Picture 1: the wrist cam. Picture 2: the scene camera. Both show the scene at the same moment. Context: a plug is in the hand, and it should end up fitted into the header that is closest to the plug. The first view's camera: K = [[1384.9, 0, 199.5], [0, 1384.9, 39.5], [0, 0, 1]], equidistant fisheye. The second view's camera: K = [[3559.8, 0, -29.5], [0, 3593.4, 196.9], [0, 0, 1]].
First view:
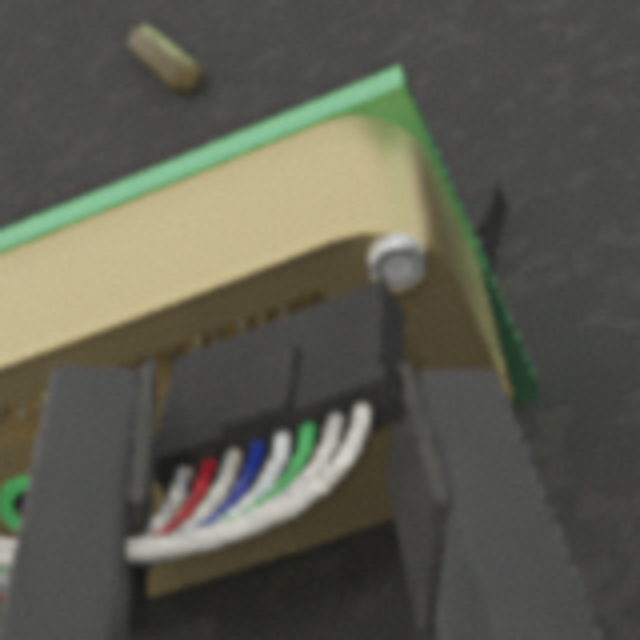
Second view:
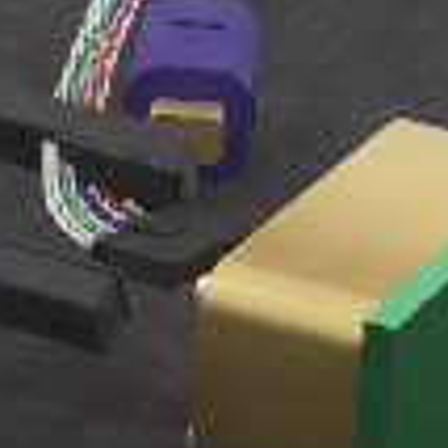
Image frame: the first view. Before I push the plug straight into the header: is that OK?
Not yet. Tilt the plug's back end 5° right and 5° closer to the camera, pivoting on its leading end. Roll it 4° clockwise, as seen from its back end. Shift the plug 7.1 mm left and 6.3 mm farther from the camera. Then push it straight in.
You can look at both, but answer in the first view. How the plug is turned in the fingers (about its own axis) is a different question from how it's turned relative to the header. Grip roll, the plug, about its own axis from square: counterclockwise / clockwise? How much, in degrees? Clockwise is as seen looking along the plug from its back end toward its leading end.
Counterclockwise, 32°
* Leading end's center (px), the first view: [288, 336]
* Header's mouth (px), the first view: [227, 348]
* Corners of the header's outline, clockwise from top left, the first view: [115, 366], [321, 289], [341, 327], [137, 402]
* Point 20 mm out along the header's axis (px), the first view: [220, 446]
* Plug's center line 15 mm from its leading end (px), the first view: [275, 420]
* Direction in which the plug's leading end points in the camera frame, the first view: [0.14, -0.42, 0.90]
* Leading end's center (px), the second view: [211, 259]
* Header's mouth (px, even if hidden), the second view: [264, 262]
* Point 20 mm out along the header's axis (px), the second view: [172, 237]
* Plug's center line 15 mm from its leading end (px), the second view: [147, 240]
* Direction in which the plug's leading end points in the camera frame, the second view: [0.80, 0.24, -0.56]
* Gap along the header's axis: 6.9 mm
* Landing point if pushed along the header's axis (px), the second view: [243, 267]
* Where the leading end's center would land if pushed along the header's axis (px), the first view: [288, 305]
